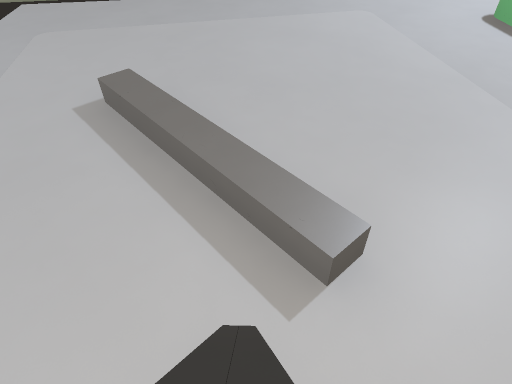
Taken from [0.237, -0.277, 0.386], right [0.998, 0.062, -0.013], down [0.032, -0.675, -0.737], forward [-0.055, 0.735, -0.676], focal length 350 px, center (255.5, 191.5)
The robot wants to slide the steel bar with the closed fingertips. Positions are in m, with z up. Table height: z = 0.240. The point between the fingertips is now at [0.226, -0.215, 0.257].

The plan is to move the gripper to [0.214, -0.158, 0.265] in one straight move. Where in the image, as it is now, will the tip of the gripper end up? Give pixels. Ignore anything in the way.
[226, 208]

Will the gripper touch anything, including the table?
No

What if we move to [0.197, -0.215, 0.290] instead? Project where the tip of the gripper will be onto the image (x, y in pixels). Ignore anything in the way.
[146, 278]
